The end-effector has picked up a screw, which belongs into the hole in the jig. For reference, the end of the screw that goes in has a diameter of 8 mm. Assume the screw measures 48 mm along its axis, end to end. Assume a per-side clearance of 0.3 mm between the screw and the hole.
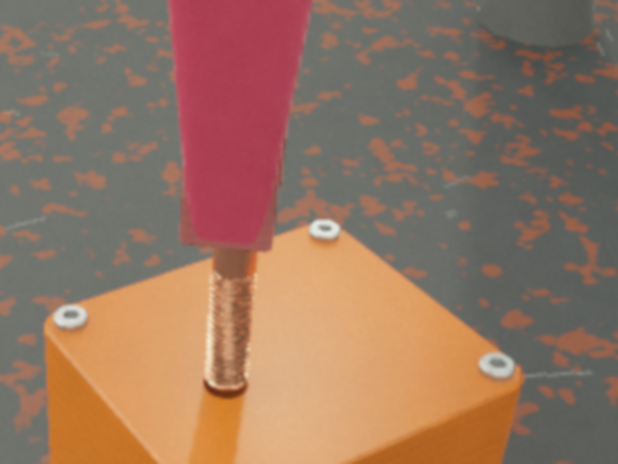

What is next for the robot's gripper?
It's lined up and straight, so slide it straight in.
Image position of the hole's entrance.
(225, 384)
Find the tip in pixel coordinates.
(226, 376)
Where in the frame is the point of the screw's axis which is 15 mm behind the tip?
(230, 312)
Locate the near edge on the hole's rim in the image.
(224, 399)
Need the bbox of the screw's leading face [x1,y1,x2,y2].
[205, 363, 246, 390]
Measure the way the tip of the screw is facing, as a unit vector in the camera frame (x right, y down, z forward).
[-0.02, 0.79, 0.61]
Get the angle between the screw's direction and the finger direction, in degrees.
0
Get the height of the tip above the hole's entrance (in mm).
1.7
